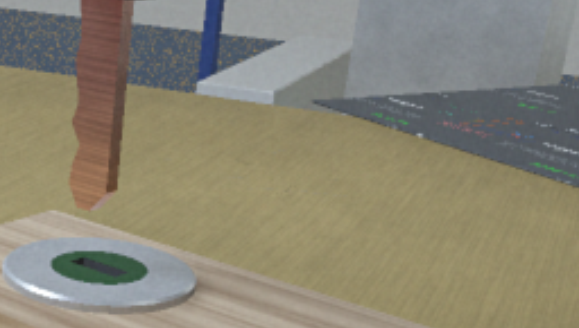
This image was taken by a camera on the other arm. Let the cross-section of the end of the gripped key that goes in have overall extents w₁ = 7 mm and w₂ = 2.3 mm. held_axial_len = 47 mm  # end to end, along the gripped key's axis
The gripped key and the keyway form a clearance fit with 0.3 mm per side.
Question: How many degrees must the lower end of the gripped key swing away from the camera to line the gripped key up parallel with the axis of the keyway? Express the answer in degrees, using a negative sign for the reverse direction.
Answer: 0.0
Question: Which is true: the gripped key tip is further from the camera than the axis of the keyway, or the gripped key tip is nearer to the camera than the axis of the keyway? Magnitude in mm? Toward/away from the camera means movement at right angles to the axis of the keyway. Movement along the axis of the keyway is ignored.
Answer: 1.6 mm further
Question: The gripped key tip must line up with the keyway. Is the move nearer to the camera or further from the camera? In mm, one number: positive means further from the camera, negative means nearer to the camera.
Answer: -1.6
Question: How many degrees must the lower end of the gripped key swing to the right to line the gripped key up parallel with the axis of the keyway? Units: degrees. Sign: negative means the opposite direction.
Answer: 0.0
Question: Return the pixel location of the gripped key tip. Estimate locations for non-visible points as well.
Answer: (88, 207)
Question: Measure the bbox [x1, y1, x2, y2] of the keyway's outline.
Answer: [69, 257, 128, 277]
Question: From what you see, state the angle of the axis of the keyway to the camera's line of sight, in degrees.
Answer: 70.4
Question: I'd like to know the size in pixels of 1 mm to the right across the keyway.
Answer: 7.5
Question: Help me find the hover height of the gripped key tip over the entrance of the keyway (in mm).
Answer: 7.7
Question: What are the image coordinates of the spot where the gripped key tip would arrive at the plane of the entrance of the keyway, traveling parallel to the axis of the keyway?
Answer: (84, 262)
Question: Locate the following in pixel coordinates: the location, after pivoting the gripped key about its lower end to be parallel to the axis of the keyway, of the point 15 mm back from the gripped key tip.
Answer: (97, 96)
